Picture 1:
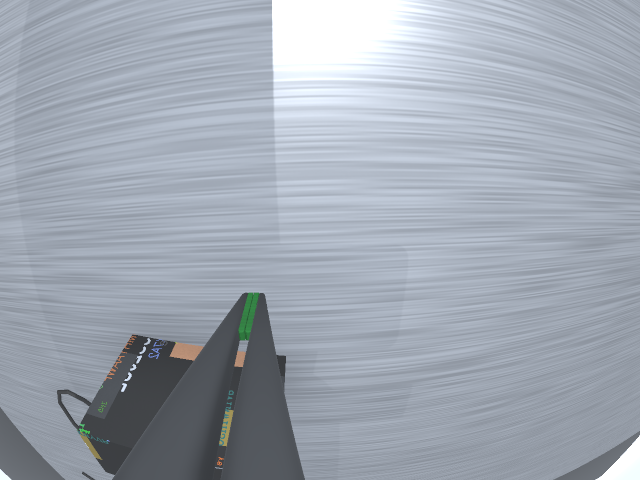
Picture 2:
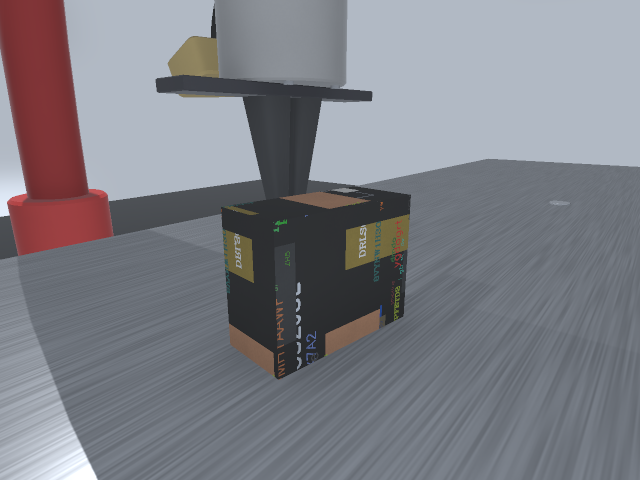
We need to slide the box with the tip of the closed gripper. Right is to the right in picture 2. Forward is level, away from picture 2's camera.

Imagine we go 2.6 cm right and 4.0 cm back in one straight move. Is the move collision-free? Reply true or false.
false
